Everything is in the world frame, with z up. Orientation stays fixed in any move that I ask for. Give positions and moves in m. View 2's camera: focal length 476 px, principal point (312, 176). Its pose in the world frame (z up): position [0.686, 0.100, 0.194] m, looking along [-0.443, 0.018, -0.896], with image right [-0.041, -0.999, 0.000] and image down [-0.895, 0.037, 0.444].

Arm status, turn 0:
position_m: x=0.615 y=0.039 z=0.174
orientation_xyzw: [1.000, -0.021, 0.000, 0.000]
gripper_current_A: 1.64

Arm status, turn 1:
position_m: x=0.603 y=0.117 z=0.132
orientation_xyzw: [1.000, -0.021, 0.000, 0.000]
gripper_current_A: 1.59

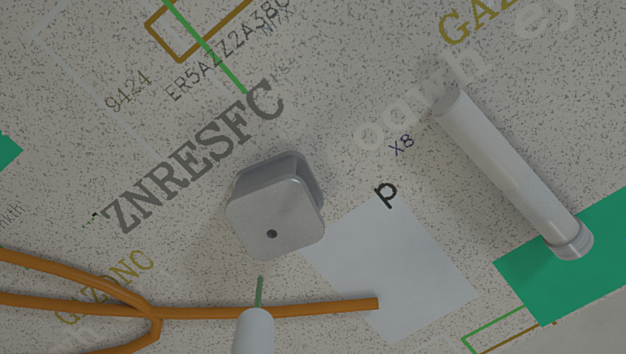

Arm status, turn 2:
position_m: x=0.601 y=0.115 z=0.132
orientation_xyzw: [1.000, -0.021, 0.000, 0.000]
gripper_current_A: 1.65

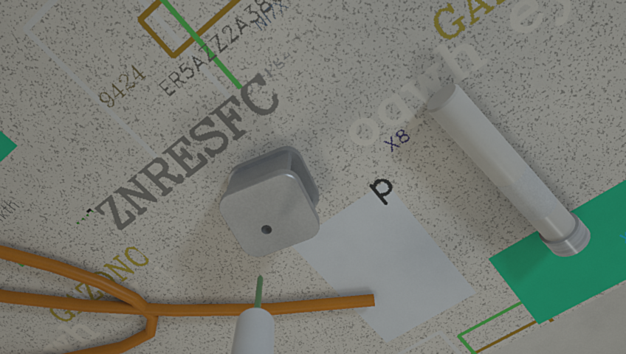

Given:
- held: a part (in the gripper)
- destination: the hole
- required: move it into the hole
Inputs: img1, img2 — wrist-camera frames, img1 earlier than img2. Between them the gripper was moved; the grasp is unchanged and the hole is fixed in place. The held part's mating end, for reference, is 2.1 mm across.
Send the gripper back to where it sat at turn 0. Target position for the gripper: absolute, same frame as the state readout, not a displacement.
x=0.615 y=0.039 z=0.174

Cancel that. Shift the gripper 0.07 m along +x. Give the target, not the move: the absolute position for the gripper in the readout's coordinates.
x=0.671 y=0.115 z=0.132
